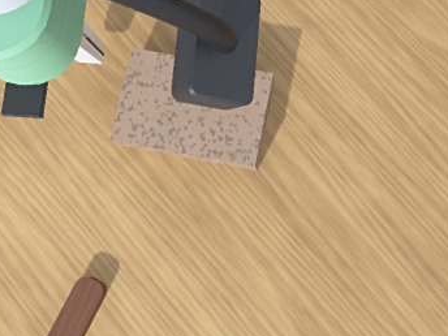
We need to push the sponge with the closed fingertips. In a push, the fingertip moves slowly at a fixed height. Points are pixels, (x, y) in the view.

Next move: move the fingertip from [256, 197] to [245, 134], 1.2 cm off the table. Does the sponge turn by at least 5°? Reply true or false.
true

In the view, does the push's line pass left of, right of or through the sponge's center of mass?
Right of it

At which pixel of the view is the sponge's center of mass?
[194, 109]

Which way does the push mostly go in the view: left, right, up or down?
up
